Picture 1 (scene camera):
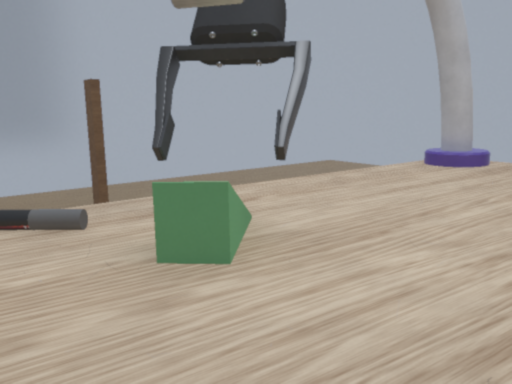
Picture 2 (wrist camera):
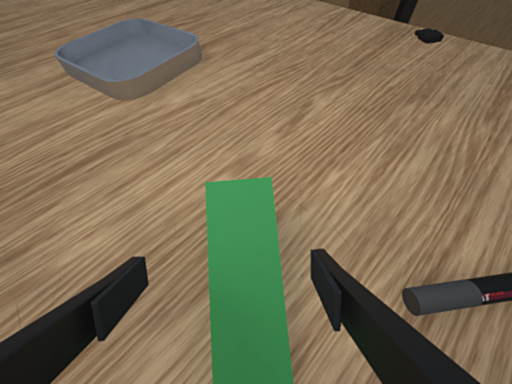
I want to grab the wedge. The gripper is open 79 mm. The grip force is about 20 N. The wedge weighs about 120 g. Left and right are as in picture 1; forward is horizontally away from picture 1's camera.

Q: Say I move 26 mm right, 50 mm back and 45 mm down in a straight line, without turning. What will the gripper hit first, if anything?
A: The wedge
